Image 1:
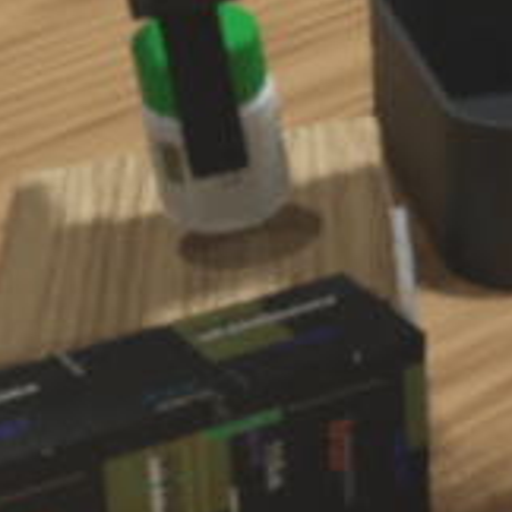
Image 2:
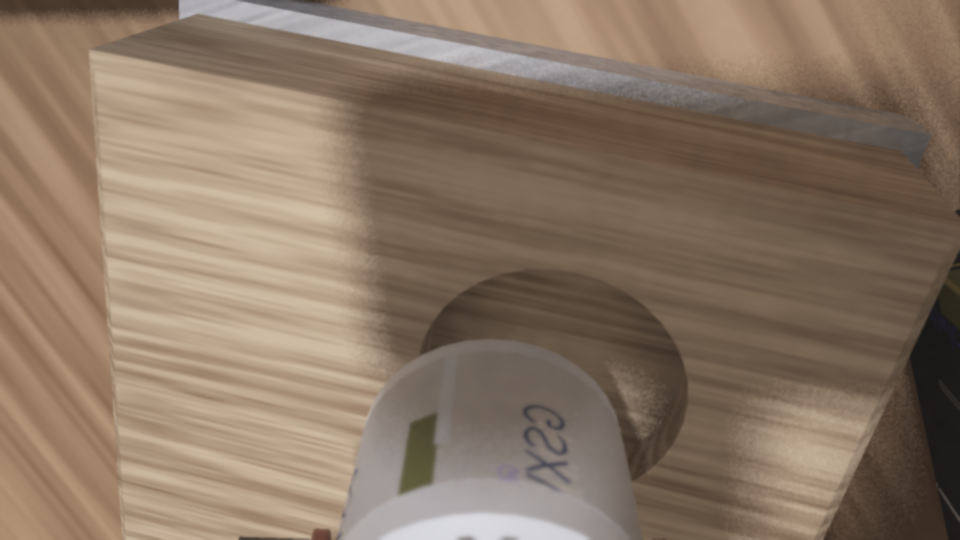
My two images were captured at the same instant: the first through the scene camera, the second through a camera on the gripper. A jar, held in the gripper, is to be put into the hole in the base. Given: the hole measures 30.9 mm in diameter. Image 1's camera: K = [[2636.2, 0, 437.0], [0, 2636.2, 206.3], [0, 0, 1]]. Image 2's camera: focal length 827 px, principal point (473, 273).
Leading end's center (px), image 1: (228, 201)
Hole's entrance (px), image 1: (250, 235)
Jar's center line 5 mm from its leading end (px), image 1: (224, 182)
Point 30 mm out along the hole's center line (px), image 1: (222, 105)
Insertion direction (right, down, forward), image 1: [0.16, 0.89, 0.42]
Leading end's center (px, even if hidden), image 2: (492, 438)
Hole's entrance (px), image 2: (548, 391)
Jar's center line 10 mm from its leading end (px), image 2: (490, 500)
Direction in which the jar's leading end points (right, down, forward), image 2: [0.03, -0.44, 0.90]
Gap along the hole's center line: 6.3 mm
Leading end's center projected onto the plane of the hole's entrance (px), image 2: (500, 405)
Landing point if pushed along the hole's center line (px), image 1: (234, 228)

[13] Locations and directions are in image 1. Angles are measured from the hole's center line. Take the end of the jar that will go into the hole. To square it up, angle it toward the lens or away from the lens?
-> Toward the lens

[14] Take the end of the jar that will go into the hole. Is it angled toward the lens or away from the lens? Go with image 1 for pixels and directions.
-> Away from the lens

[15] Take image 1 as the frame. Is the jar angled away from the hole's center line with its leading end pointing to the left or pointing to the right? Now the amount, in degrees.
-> 0°

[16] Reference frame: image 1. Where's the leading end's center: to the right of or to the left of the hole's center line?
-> Left

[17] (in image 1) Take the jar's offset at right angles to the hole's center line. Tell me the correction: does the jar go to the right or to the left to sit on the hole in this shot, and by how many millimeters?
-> To the right, 2.9 millimeters

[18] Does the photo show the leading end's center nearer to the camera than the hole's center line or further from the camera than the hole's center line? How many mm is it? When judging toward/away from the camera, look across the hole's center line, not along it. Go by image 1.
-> 5.3 mm further

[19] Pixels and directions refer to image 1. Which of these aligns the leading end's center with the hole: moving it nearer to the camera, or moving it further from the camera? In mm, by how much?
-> 5.3 mm nearer

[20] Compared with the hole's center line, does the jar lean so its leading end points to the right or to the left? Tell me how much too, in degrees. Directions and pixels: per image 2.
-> 9° left
